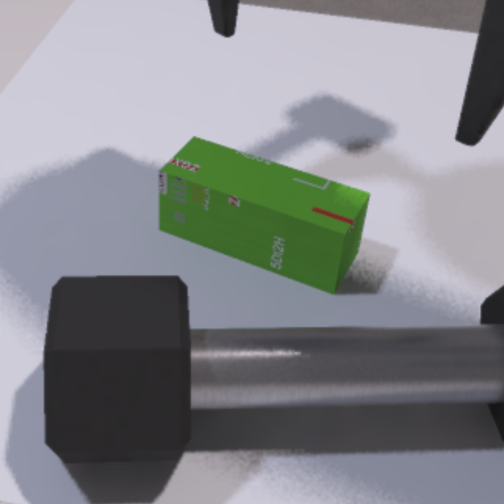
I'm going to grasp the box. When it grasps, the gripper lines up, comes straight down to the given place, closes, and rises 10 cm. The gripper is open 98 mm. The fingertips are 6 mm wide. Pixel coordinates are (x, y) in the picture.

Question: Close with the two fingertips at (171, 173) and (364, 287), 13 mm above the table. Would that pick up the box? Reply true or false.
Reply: true
